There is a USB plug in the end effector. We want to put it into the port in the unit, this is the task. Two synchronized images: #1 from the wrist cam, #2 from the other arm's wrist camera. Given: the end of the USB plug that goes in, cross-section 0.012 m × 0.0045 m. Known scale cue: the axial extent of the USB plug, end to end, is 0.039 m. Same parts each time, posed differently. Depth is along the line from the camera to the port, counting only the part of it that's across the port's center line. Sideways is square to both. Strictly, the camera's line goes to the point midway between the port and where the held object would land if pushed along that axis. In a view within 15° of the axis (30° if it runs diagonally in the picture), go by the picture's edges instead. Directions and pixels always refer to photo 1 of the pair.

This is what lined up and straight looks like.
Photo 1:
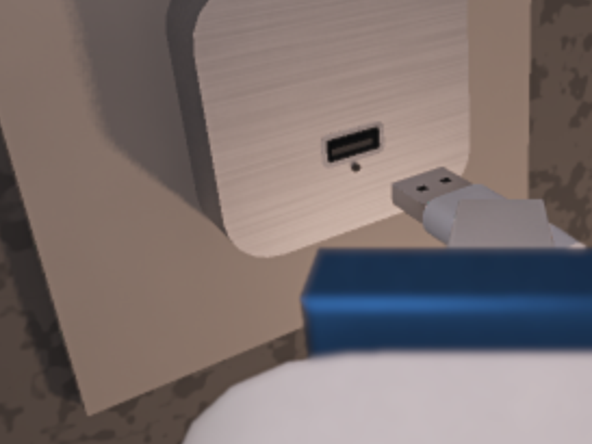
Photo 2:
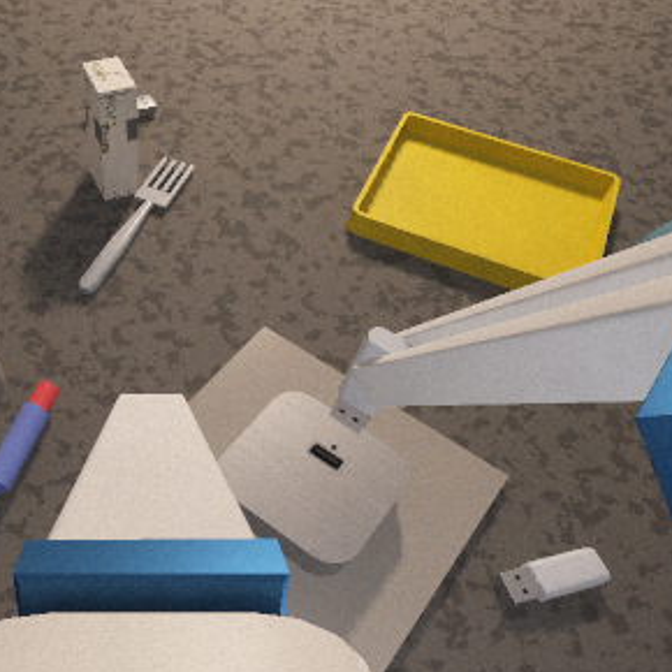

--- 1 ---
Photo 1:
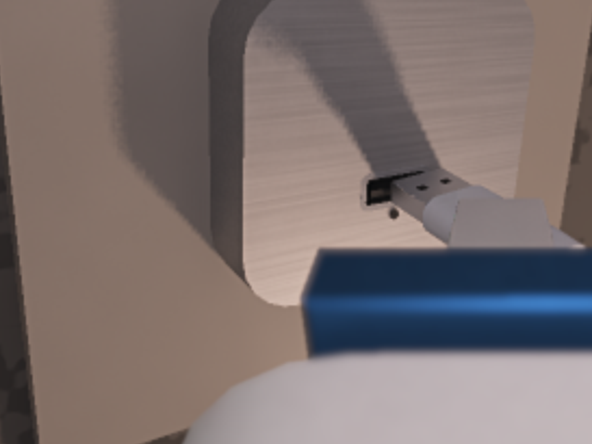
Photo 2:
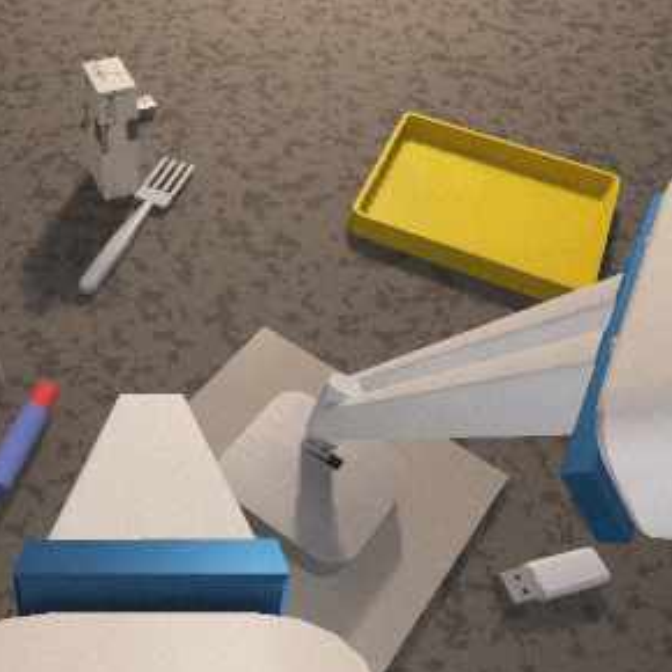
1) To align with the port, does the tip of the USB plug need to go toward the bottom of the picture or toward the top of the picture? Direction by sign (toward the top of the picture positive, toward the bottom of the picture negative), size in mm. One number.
-3
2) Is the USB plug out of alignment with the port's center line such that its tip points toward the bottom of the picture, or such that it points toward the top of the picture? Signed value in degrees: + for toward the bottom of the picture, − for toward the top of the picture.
0.0
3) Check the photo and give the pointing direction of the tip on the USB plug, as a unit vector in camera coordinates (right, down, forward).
[-0.63, -0.35, 0.69]
